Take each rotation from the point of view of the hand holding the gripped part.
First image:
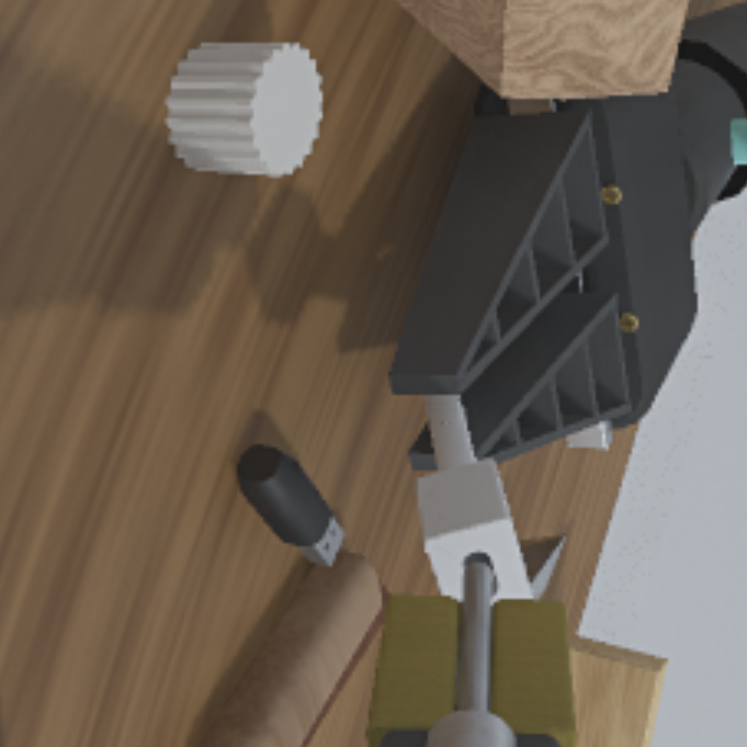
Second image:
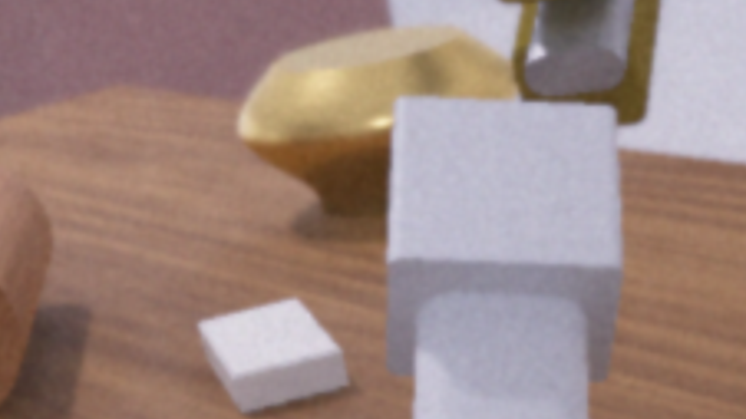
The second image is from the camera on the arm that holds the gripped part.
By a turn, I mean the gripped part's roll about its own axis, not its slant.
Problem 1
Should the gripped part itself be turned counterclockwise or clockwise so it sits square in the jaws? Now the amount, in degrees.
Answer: counterclockwise, 3°
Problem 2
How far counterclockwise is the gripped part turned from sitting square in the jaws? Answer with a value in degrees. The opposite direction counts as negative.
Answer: -3
